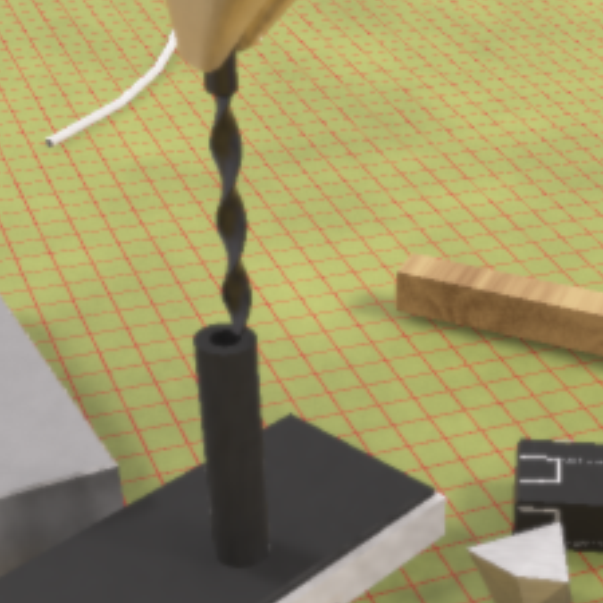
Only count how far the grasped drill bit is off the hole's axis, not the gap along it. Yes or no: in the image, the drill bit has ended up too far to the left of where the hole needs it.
No
